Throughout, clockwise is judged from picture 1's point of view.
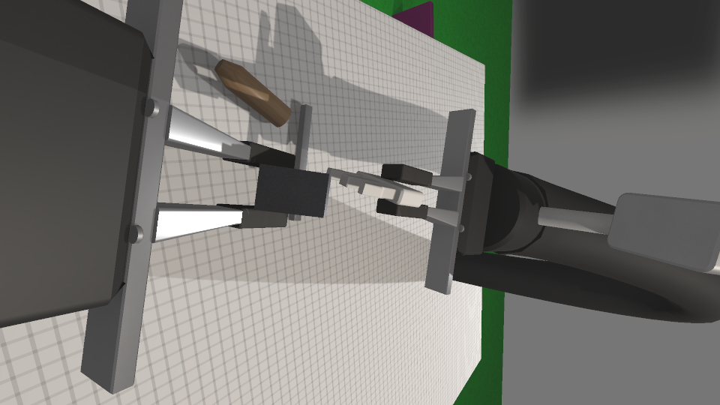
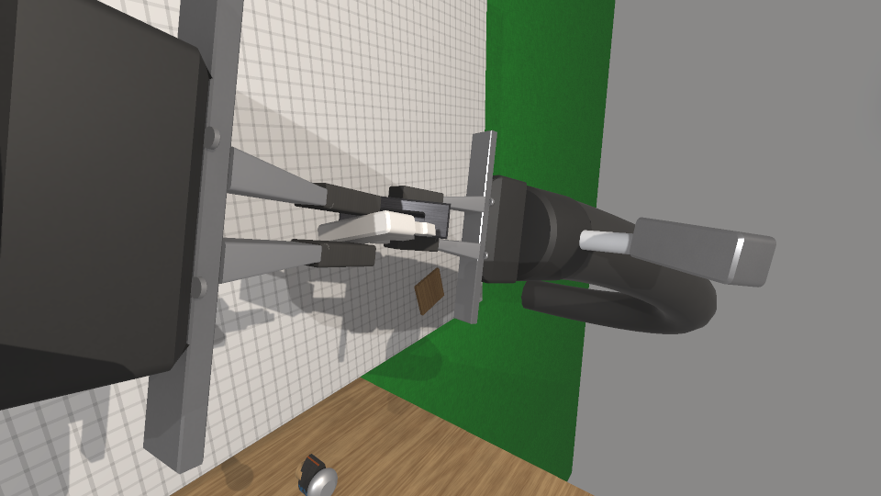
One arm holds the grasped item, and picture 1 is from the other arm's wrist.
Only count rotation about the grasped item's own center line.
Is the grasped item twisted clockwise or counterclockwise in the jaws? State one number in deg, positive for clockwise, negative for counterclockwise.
13

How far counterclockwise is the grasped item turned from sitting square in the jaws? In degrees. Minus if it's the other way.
-13
